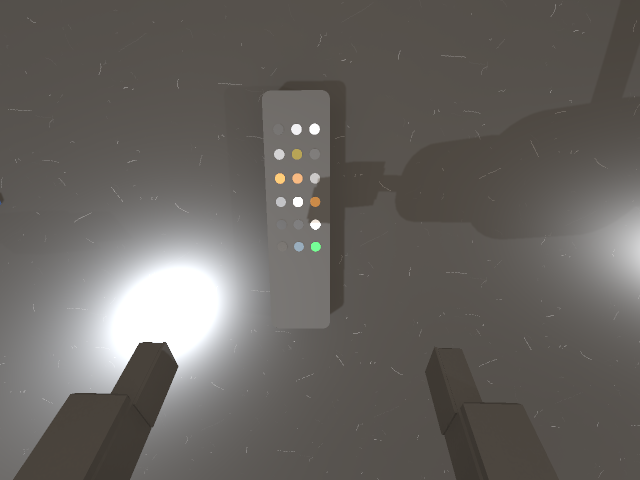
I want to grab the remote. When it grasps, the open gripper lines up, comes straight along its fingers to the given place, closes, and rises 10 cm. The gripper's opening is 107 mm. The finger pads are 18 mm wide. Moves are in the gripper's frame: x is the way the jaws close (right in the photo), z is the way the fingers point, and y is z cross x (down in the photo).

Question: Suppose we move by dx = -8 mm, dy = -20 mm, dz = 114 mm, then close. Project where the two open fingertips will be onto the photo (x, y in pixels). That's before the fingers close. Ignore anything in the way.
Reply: [220, 185] and [379, 187]

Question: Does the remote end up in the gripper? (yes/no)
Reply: no
